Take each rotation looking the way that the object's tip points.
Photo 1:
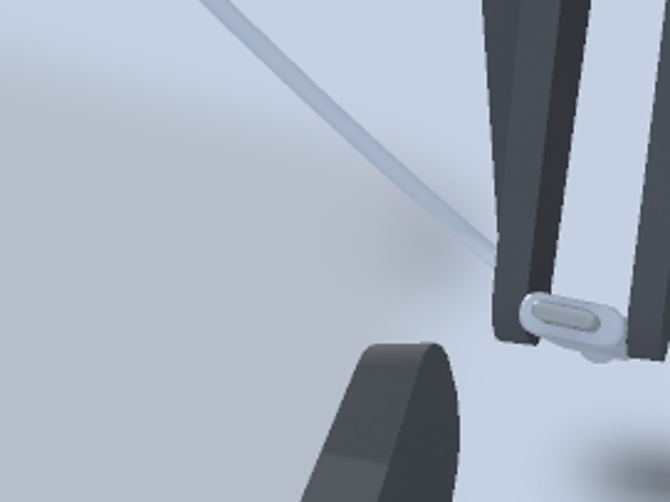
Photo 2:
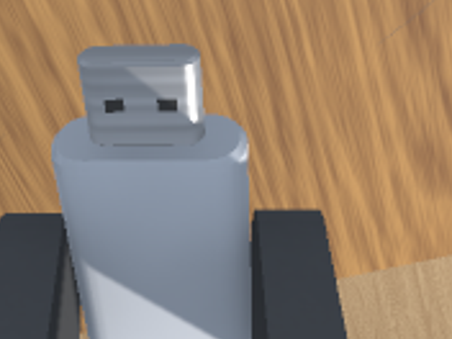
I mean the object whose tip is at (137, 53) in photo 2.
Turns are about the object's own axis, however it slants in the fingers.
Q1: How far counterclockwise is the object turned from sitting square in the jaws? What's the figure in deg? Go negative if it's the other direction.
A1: 4.5
